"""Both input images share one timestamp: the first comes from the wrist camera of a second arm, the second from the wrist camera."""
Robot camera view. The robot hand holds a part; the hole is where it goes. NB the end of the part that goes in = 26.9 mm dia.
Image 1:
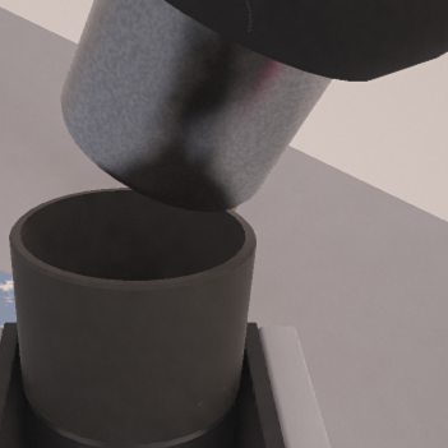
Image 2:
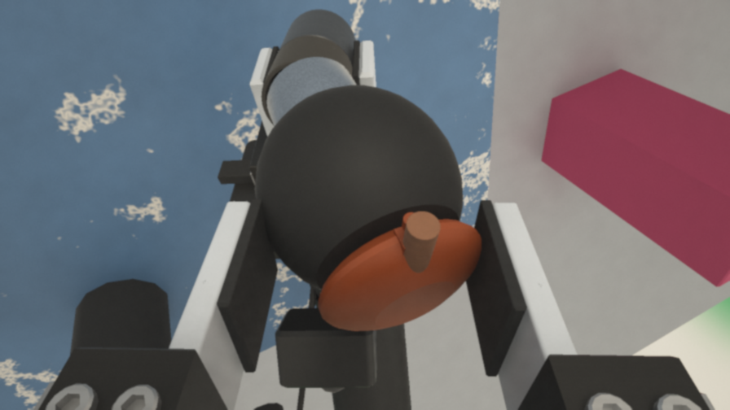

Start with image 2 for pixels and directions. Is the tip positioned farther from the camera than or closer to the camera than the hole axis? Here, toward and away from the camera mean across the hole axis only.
closer
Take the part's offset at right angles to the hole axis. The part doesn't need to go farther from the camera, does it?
Yes, it does.
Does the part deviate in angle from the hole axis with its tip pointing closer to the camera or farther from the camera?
closer
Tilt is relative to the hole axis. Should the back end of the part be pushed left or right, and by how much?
Left, 26°
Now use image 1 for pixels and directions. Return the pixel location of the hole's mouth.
(132, 228)
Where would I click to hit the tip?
(160, 142)
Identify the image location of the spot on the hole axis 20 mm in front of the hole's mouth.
(135, 53)
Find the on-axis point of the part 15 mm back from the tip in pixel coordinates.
(217, 29)
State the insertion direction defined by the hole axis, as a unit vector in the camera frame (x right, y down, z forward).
[-0.01, 0.86, 0.51]
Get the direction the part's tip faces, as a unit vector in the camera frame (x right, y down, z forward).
[-0.38, 0.65, 0.66]
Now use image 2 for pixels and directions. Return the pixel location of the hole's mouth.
(306, 103)
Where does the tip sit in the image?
(310, 94)
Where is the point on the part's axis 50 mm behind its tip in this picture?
(375, 225)
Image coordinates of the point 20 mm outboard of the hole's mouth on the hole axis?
(298, 136)
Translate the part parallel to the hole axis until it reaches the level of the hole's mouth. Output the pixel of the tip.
(313, 82)
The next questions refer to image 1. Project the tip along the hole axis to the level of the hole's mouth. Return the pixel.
(158, 207)
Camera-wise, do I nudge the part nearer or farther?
nearer
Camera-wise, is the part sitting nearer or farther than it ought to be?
farther
